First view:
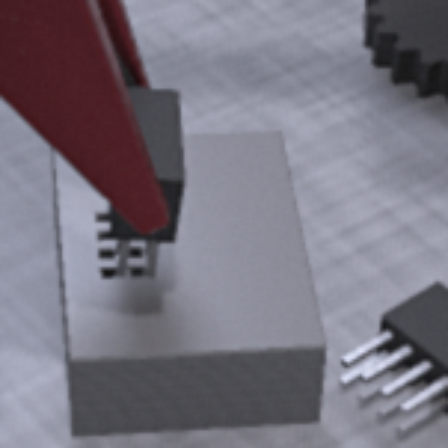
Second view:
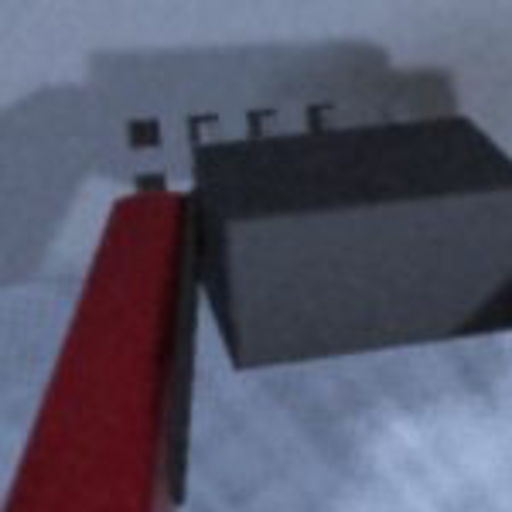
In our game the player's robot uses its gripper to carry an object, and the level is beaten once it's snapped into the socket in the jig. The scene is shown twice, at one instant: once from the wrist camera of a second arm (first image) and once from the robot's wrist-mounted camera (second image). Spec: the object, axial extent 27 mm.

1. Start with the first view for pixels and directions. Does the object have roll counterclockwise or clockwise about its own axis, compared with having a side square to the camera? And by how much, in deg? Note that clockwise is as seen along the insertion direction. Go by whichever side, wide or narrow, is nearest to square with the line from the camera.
Counterclockwise, 8°

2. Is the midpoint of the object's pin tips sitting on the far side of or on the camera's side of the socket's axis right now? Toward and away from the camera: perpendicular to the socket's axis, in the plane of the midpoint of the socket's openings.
Camera's side

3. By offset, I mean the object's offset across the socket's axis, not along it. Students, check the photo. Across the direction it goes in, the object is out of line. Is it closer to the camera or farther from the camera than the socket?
Closer

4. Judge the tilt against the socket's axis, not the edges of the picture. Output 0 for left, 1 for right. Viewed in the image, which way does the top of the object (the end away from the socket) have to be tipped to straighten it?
0

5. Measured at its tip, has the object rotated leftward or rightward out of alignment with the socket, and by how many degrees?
Leftward, 6°

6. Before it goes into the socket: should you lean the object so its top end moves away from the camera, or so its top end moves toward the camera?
away

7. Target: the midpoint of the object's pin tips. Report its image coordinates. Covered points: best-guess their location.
(134, 241)

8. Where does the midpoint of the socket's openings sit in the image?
(119, 243)

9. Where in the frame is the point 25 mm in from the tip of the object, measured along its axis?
(147, 140)

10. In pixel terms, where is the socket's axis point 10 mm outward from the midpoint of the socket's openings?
(119, 200)

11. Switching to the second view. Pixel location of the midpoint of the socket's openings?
(237, 154)

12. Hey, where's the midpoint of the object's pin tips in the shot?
(302, 149)

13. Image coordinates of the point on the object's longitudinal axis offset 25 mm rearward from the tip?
(378, 265)

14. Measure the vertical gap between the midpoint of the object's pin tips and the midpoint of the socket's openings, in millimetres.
5 mm

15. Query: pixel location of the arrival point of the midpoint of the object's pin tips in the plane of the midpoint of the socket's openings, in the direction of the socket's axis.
(297, 125)

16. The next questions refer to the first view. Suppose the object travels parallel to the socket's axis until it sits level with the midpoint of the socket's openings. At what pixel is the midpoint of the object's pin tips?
(134, 262)
